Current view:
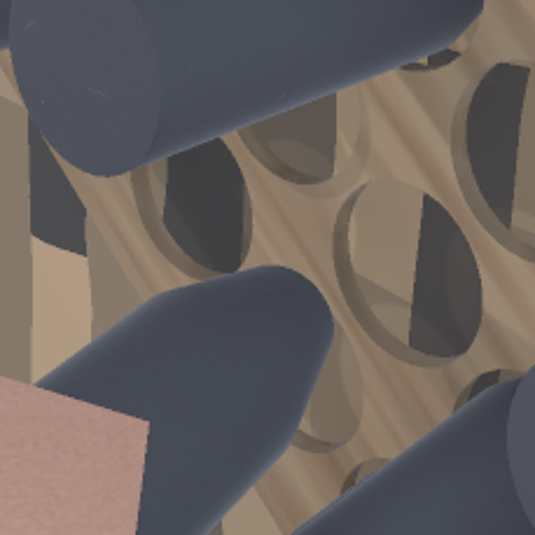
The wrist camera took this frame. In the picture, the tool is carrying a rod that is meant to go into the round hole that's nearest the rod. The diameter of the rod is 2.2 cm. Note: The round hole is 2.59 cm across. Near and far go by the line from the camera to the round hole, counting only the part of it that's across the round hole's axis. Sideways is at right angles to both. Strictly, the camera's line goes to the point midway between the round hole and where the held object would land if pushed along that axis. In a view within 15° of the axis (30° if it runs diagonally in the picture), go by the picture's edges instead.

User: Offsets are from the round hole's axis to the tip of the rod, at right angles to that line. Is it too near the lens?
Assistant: Yes
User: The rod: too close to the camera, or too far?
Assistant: Too close
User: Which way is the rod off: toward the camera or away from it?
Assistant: Toward the camera, 1.7 mm.
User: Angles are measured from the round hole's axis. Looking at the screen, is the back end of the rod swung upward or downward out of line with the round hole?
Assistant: downward
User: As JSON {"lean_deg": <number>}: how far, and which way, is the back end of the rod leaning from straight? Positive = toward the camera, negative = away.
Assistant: {"lean_deg": 10}
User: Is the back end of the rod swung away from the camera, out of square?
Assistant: No
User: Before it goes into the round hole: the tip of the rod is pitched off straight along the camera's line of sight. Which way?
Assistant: Away from the lens
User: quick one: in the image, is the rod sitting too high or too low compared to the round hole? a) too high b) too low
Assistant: a
